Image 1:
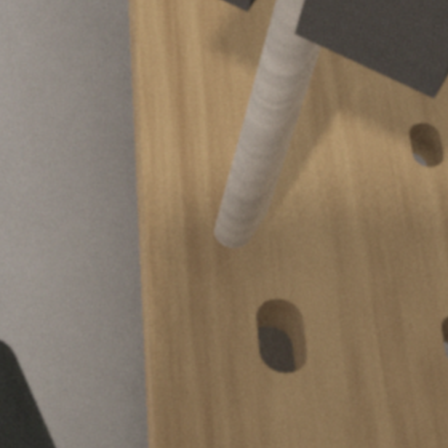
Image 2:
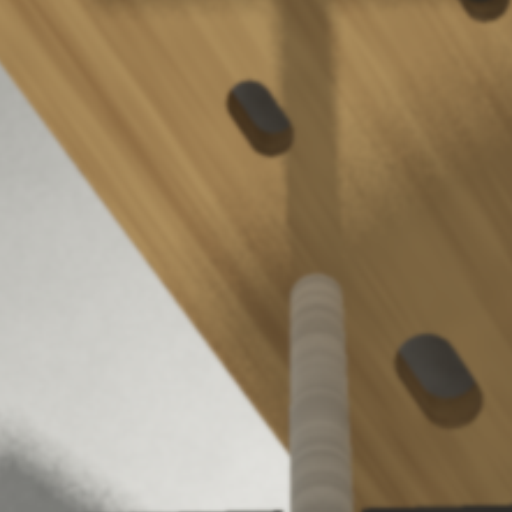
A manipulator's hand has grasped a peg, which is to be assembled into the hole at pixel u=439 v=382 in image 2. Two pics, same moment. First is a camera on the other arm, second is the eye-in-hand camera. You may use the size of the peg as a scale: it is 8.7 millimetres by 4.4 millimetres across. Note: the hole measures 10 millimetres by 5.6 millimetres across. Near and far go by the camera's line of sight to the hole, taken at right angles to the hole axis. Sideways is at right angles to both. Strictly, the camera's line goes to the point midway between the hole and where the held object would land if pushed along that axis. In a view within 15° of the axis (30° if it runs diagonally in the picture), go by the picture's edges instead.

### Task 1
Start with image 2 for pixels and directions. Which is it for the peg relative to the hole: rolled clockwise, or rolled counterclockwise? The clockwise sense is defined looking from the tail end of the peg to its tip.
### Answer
clockwise

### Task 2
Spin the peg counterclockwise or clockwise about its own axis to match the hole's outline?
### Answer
counterclockwise

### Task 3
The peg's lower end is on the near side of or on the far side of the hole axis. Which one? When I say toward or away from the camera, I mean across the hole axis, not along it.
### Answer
near side

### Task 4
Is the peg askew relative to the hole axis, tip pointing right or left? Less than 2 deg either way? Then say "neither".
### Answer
neither

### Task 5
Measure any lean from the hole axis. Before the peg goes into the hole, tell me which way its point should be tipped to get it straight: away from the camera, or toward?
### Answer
Away

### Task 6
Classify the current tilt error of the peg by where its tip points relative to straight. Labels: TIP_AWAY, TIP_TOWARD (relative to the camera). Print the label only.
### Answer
TIP_TOWARD

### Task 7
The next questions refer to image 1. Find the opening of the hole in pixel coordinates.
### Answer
[281, 335]

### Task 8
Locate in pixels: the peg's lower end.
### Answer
[241, 218]

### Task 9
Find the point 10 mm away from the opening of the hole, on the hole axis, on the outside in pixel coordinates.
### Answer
[297, 292]

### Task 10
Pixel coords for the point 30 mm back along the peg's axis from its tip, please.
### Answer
[285, 71]

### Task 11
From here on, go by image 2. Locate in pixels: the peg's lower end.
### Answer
[317, 322]

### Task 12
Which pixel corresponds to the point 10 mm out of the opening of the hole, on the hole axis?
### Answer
[444, 431]

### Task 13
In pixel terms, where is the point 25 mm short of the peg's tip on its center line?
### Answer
[321, 469]

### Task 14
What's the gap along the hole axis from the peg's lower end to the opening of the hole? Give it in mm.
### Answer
5.7 mm

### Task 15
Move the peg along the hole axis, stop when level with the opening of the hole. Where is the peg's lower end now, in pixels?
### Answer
[318, 296]

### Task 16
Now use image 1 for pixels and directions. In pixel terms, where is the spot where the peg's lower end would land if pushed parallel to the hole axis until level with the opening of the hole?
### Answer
[234, 243]

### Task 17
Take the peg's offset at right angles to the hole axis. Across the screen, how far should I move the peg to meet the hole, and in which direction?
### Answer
8.6 mm to the right

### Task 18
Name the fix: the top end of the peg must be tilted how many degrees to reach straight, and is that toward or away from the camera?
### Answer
3 degrees away from the camera

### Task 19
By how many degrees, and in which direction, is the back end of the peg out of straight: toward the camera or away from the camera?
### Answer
3°, toward the camera
